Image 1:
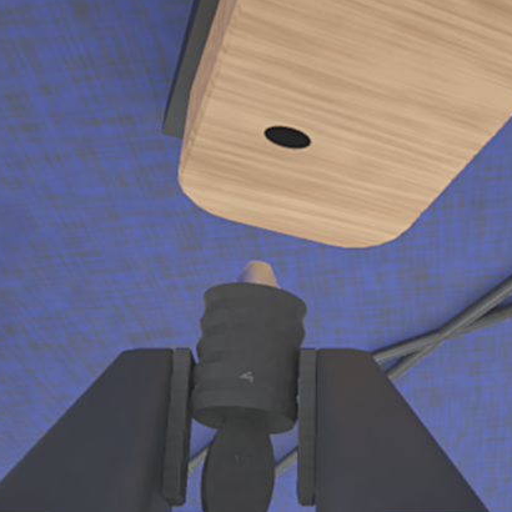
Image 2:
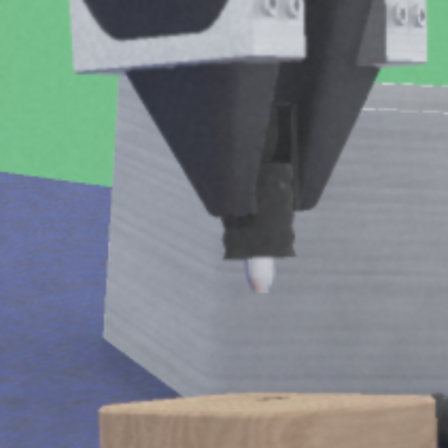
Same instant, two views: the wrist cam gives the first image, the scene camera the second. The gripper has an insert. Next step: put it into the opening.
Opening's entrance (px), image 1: (287, 137)
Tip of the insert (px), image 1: (259, 264)
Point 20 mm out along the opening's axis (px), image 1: (276, 257)
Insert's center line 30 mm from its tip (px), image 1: (238, 475)
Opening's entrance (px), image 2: (273, 398)
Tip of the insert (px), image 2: (260, 292)
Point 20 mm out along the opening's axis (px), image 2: (268, 289)
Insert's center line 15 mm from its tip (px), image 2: (257, 210)
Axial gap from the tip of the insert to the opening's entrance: 19.4 mm
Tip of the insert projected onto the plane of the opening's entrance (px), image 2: (265, 397)
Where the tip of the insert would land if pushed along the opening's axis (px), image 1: (270, 150)
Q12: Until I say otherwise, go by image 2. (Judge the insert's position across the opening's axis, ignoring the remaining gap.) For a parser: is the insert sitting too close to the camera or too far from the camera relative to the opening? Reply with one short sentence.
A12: It is too far from the camera.
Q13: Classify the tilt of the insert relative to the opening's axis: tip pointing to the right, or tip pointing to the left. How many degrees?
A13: 0 deg
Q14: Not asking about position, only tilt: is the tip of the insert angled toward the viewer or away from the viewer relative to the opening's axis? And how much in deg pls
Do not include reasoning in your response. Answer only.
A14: 0 deg
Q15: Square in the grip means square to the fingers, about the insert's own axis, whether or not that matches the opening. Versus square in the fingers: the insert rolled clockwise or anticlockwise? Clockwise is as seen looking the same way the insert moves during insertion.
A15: Clockwise
